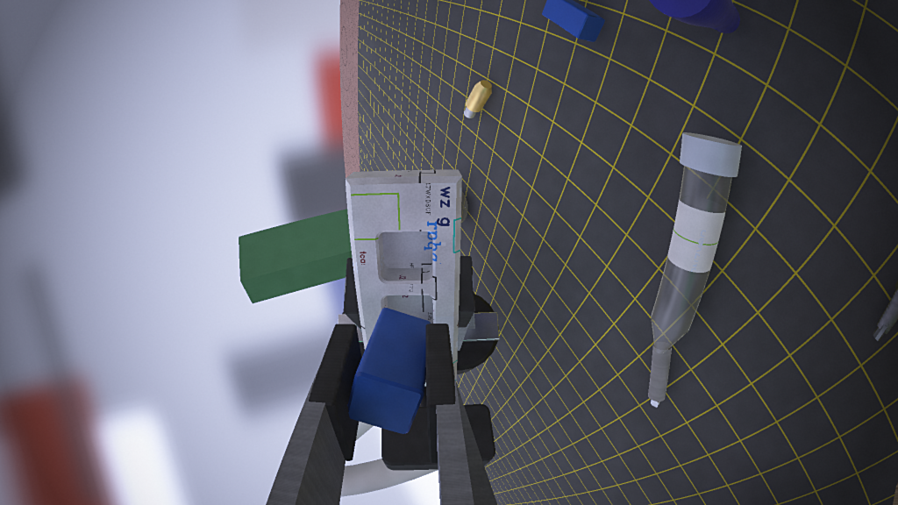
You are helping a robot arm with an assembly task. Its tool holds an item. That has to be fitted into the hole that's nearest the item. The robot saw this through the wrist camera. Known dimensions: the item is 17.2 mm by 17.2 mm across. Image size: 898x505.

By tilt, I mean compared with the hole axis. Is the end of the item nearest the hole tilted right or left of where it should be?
right
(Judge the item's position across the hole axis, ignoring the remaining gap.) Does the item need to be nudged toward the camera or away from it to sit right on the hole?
Away from it
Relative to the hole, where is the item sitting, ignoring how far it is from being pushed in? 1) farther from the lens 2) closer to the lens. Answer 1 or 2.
2
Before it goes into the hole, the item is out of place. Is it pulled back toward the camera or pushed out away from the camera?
Pulled back
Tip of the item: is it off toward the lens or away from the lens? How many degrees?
Away from the lens, 6°
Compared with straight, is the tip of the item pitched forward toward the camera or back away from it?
The tip is pitched back away from the camera.
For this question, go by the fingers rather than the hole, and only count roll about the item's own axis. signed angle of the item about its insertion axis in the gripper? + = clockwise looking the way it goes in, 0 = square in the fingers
+19°
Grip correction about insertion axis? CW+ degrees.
-19°
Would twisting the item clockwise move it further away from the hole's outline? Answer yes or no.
Yes
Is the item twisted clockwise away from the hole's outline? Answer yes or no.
Yes
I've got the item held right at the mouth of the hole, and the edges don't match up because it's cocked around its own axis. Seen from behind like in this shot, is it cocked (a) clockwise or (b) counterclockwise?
a
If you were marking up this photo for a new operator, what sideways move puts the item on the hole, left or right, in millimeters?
Right, 2.4 mm
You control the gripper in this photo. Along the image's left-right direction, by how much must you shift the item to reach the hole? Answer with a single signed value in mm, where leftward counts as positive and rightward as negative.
-2.4 mm
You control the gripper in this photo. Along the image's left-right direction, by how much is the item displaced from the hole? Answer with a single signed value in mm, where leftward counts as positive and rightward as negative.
+2.4 mm
